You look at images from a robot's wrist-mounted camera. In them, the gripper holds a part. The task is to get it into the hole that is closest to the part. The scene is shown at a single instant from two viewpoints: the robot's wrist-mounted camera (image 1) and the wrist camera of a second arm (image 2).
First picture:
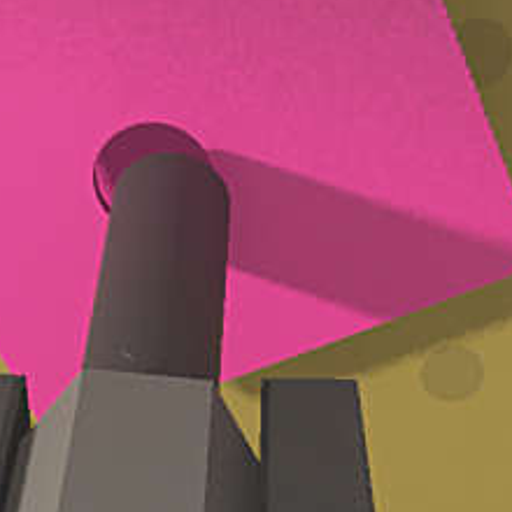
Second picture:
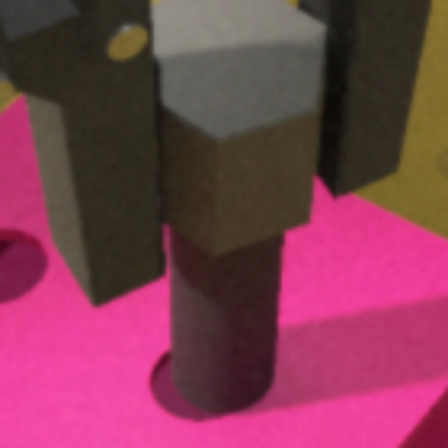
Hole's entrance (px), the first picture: [153, 180]
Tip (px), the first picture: [171, 203]
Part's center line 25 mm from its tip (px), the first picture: [158, 317]
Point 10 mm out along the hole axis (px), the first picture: [147, 209]
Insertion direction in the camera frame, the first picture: [0.01, -0.45, 0.89]
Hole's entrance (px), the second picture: [203, 378]
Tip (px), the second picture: [223, 368]
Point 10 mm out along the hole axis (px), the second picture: [197, 335]
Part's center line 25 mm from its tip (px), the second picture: [225, 276]
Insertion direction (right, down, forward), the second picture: [0.00, 0.65, 0.76]
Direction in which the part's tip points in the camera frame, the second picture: [-0.10, 0.53, 0.84]
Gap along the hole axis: 2.9 mm
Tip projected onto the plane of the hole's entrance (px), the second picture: [224, 380]
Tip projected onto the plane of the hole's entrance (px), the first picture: [173, 195]
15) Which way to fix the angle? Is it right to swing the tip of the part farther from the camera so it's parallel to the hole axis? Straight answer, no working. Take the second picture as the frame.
No
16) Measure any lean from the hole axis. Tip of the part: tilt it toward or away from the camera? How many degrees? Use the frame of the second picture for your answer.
Toward, 9.1°
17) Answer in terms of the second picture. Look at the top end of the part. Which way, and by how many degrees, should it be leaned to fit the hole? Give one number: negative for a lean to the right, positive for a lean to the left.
+4.2°
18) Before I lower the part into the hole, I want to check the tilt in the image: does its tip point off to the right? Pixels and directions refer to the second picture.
No
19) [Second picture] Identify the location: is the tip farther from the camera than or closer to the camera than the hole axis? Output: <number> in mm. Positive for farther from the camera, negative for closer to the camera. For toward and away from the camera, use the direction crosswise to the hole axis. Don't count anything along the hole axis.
-0.9
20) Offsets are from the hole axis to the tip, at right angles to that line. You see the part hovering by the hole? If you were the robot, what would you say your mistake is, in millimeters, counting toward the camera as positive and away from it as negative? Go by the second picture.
+0.9 mm
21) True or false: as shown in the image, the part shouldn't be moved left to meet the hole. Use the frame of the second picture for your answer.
False
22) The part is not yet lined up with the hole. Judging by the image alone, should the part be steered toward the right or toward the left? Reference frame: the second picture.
Toward the left
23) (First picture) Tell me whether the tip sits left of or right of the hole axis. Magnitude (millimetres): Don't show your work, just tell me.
2.9 mm right
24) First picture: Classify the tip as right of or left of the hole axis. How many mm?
2.9 mm right
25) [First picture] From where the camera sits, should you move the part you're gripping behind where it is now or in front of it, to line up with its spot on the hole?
In front
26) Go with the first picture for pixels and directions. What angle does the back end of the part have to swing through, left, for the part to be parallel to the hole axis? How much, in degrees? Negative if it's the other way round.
2.6
